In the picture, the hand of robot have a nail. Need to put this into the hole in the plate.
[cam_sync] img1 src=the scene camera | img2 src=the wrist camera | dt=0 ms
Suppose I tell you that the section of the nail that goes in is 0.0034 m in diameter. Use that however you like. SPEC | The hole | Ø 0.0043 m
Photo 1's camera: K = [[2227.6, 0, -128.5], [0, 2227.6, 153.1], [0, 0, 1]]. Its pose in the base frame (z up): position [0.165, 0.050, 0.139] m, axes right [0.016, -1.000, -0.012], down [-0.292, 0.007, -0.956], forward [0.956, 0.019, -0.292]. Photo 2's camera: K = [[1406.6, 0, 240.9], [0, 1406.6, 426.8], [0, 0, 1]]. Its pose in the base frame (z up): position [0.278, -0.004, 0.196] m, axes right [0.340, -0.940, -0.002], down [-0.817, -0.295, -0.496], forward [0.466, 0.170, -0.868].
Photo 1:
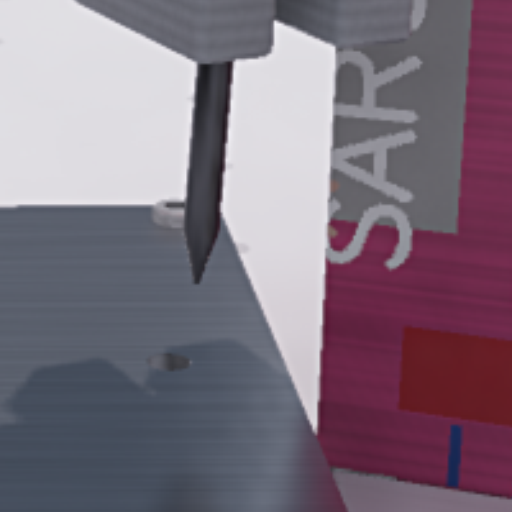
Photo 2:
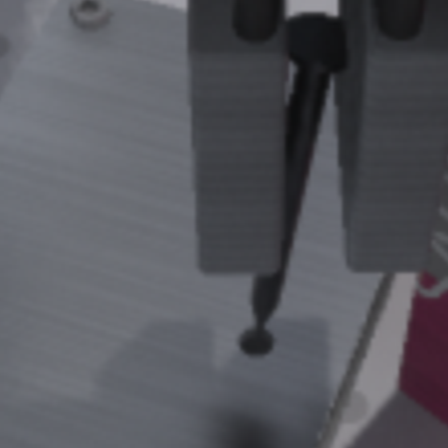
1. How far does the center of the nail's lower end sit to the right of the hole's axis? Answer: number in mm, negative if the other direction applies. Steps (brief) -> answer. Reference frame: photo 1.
Lower end at (196, 284), hole at (169, 362)
Gap along the axis ≈ 9.6 mm
Pushed straight in, it lands at (193, 379)
Its miss has a component of 24.6 px to the right
Scale that way ≈ 10.61 px/mm
Offset = 24.6 / 10.61 = 2.3 mm
Final answer: 2.3

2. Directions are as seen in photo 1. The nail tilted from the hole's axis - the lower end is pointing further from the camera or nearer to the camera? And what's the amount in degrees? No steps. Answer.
11° nearer

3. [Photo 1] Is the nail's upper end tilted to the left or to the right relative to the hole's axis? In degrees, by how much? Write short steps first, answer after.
Lower end at (196, 284)
10 mm back along its center line: (205, 177)
If it were straight, that would be at (199, 181)
The difference has a component of 5.8 px to the right
At about 10.98 px/mm, that's 5.8 / 10.98 = 0.5 mm
Its upper end leans asin(0.5 / 10) = 3° that way, so its lower end points to the left
Final answer: 3° right

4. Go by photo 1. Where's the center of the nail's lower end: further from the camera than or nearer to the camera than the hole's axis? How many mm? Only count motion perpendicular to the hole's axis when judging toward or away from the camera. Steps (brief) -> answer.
Photo 1: lower end at (196, 284), hole at (169, 362)
Photo 2: lower end at (258, 330), hole at (256, 341)
Let g be the gap along the axis, d the offset away from photo 1's camera, and s the offset to the right in photo 1
s ≈ 2.3 mm
In photo 1 it looks 7.3 mm out along the axis: 0.93 g + 0.38 d = 7.3
In photo 2 it looks 1.3 mm out along the axis: 0.55 g + 0.75 d - 0.37 s = 1.3
Solving: g = 9.5 mm, d = -4.1 mm
Final answer: 4.1 mm nearer

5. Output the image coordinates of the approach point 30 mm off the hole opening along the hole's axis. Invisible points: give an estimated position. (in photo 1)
(177, 59)

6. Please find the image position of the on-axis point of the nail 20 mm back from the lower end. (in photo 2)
(287, 196)

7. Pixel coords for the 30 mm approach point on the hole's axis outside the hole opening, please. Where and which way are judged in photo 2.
(258, 177)

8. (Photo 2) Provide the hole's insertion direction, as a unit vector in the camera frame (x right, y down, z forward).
[0.00, 0.50, 0.87]

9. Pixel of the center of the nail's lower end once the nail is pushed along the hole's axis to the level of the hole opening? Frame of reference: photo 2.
(257, 375)
